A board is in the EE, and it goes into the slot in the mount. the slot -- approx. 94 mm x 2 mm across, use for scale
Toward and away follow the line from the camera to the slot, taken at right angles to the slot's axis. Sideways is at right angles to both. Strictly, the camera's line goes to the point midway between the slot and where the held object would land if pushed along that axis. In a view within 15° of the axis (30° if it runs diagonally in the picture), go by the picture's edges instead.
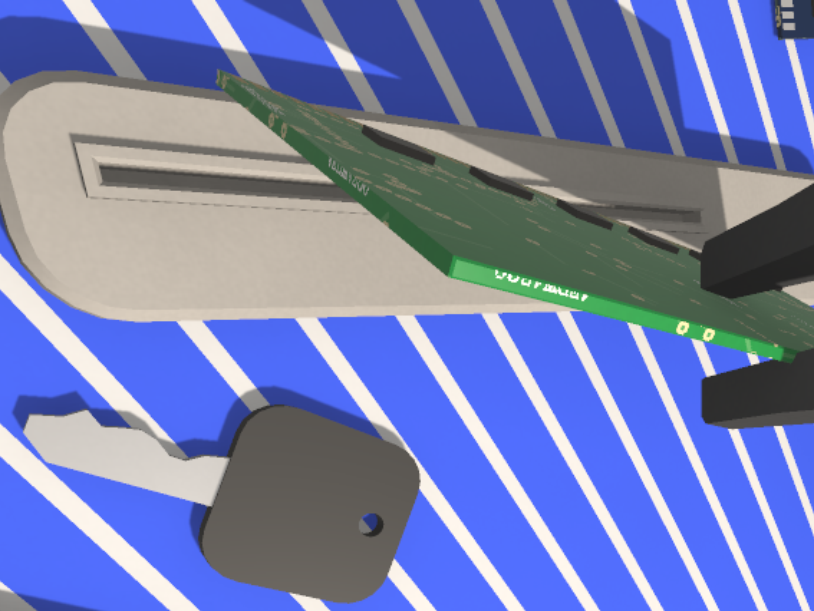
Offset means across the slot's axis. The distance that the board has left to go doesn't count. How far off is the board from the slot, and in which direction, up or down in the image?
2.5 mm down
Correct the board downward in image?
No
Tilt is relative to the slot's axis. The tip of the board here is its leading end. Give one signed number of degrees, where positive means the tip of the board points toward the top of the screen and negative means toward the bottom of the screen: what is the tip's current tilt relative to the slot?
21.6
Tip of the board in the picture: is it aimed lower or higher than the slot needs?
higher
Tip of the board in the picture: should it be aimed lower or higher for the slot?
lower
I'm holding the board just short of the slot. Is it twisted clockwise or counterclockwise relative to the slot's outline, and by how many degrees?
Clockwise, 13.0 degrees.
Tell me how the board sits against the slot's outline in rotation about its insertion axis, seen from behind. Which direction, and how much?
Clockwise, 13.0 degrees
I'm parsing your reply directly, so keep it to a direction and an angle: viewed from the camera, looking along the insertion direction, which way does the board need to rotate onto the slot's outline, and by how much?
counterclockwise 13.0°
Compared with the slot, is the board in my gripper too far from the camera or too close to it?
It's too far from the camera.
